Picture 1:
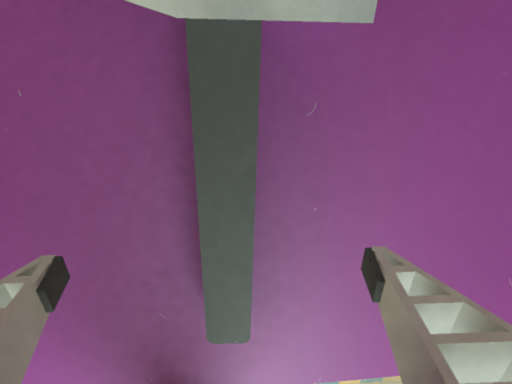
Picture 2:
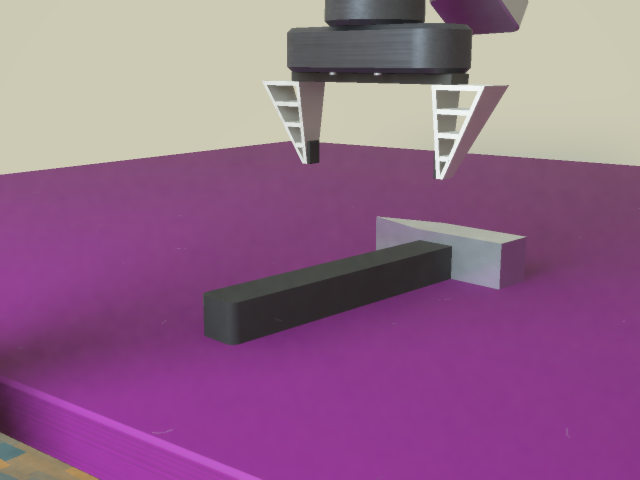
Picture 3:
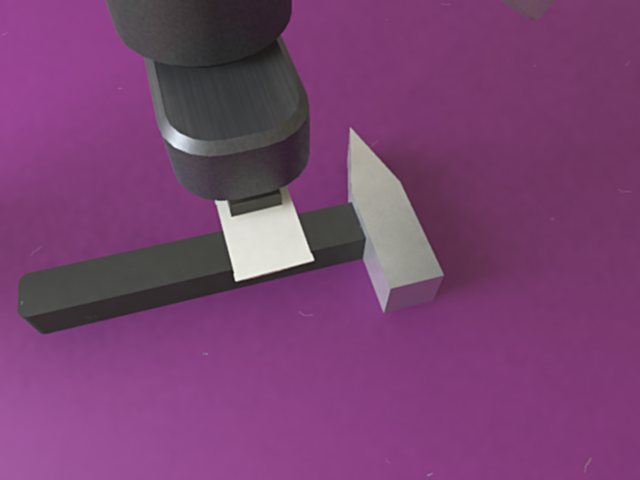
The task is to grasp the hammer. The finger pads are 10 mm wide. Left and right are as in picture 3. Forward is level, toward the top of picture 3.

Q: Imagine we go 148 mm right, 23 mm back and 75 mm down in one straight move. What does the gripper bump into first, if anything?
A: The hammer
